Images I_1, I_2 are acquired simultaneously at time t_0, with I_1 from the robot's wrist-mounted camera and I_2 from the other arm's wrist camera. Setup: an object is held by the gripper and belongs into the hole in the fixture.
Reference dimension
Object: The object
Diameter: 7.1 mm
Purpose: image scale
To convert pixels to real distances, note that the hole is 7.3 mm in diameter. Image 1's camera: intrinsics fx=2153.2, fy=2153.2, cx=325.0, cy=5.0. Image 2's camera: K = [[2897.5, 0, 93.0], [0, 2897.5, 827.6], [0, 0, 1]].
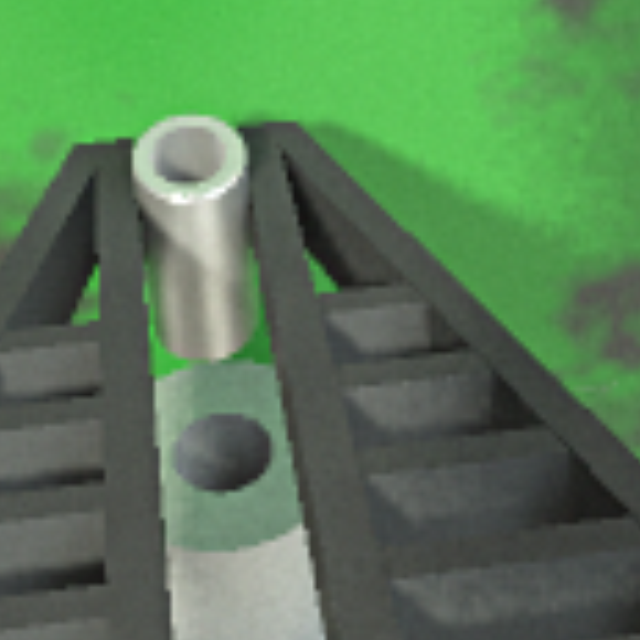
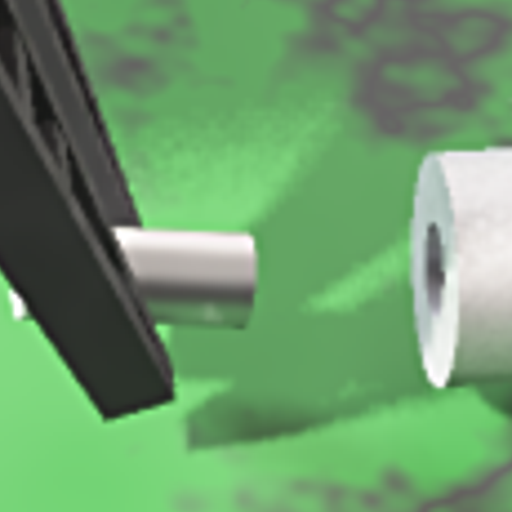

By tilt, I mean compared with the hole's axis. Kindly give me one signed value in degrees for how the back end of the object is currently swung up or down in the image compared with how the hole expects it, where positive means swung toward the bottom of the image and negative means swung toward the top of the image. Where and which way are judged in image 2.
-5°
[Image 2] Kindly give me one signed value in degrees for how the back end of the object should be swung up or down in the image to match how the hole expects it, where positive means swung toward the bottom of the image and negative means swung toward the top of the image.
+5°
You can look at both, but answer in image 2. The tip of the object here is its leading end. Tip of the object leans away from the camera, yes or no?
Yes
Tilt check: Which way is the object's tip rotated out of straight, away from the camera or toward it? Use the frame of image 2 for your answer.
The tip is rotated 6° away from the camera.
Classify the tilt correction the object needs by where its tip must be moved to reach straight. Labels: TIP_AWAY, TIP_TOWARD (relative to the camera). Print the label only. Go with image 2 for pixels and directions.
TIP_TOWARD
